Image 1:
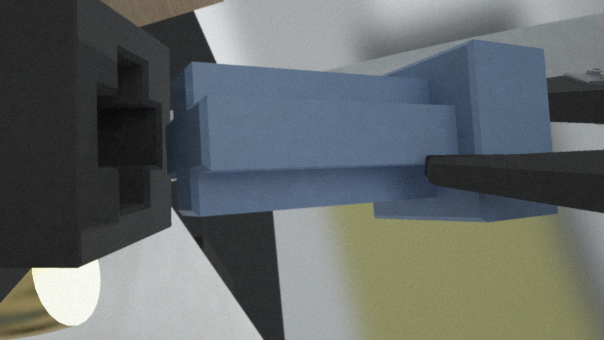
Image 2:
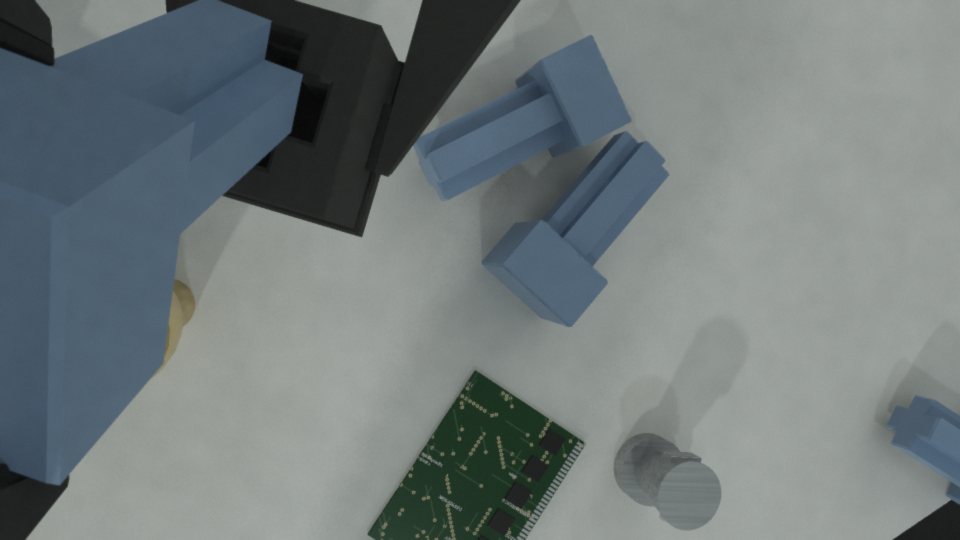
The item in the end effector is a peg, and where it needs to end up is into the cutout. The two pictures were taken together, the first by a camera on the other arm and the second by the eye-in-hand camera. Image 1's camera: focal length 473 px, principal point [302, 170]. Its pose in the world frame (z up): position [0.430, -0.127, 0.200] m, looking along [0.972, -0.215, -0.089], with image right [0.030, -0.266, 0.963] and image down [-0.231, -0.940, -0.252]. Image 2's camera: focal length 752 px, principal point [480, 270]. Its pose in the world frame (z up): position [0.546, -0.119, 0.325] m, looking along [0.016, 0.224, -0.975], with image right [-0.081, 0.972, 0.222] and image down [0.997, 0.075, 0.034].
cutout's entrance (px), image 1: [135, 133]
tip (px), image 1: [181, 142]
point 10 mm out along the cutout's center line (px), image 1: [187, 132]
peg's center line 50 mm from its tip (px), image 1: [393, 141]
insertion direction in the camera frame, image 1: [-1.00, 0.01, 0.05]
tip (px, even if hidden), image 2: [231, 76]
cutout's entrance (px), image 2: [255, 93]
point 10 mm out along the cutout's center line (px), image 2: [238, 81]
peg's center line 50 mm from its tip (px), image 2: [70, 179]
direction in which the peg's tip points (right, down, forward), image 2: [0.16, -0.50, 0.85]
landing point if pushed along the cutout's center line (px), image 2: [247, 88]
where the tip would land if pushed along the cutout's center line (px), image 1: [133, 143]

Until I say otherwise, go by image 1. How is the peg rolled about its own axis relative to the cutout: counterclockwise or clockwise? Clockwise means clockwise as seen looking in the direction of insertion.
clockwise

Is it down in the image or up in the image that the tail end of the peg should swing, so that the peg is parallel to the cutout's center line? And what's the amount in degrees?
0 degrees

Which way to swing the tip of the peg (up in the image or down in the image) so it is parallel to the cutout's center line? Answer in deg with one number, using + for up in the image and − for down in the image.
0

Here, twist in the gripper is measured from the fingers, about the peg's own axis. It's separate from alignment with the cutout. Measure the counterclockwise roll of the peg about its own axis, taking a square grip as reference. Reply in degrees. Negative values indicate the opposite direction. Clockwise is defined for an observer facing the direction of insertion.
-26

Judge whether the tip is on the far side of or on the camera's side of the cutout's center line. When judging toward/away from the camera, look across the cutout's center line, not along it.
camera's side

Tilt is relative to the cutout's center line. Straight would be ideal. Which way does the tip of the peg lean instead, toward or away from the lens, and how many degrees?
Toward the lens, 31°
